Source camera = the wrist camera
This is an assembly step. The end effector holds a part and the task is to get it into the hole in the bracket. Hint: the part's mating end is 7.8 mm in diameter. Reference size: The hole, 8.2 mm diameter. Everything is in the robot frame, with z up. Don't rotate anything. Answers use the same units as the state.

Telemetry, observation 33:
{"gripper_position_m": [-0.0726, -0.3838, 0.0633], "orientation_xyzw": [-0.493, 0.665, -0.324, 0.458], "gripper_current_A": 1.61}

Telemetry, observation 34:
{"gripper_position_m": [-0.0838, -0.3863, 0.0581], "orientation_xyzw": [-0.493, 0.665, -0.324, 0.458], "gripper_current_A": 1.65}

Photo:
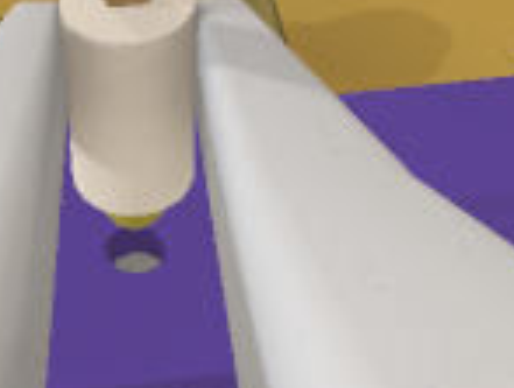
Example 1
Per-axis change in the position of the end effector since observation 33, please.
[-0.0112, -0.0025, -0.0052]
